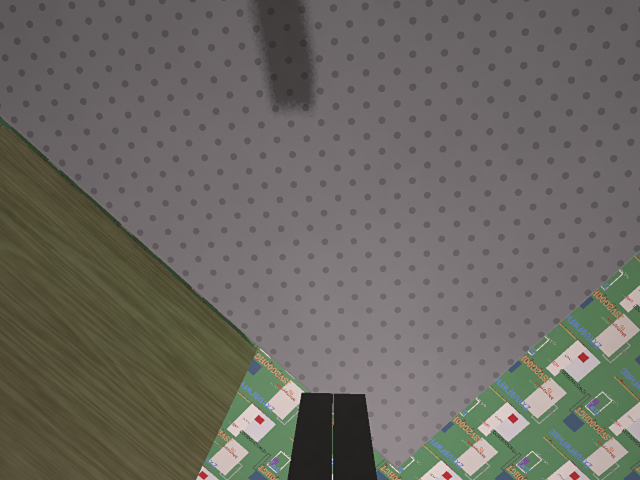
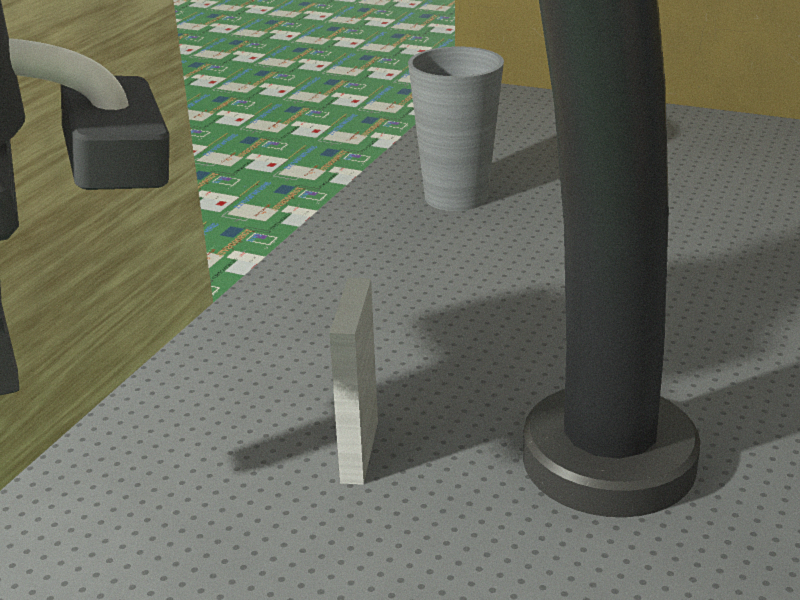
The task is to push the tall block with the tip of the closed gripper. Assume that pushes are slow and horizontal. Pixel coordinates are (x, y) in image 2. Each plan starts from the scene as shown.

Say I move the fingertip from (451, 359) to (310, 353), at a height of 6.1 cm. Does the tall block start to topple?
Yes

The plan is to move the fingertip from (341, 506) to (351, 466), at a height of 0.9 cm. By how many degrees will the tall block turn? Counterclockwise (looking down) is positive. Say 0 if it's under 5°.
0

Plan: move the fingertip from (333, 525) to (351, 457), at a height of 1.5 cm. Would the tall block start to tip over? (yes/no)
no
